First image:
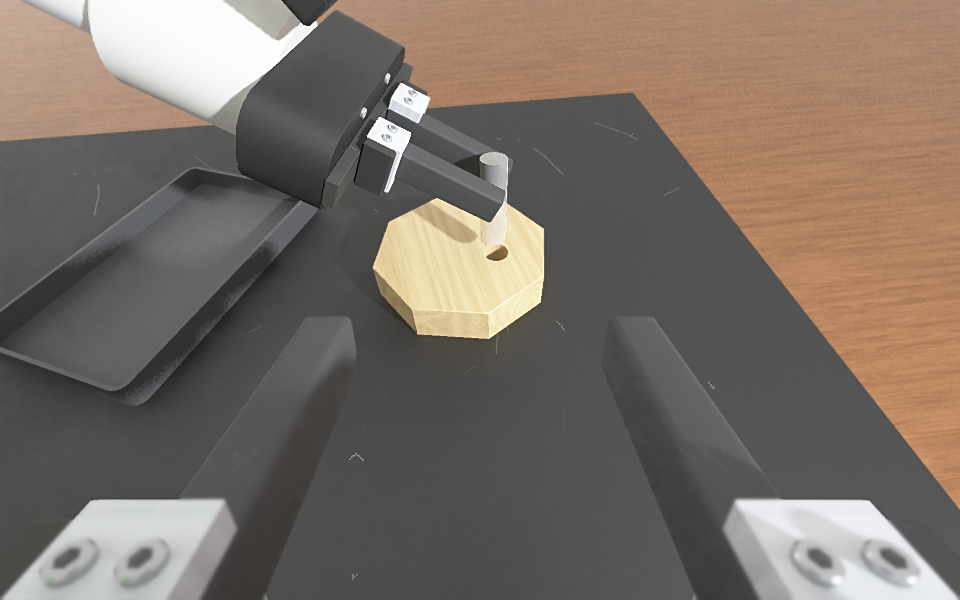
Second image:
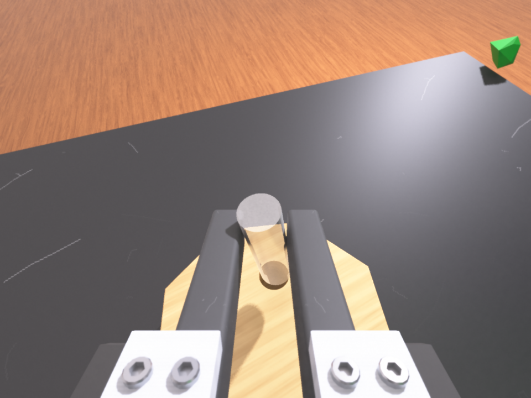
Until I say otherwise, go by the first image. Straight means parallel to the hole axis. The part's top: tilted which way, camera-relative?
Away from the camera.
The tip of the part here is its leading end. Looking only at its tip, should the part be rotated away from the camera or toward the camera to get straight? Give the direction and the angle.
Away from the camera, 6°
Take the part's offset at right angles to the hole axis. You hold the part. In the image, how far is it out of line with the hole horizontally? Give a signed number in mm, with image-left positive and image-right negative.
+2.1 mm
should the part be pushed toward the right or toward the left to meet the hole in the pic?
toward the right
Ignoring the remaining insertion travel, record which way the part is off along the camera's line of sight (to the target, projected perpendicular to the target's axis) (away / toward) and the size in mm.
Toward, 0.8 mm
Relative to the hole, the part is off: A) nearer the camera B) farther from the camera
A
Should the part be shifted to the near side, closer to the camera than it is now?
No
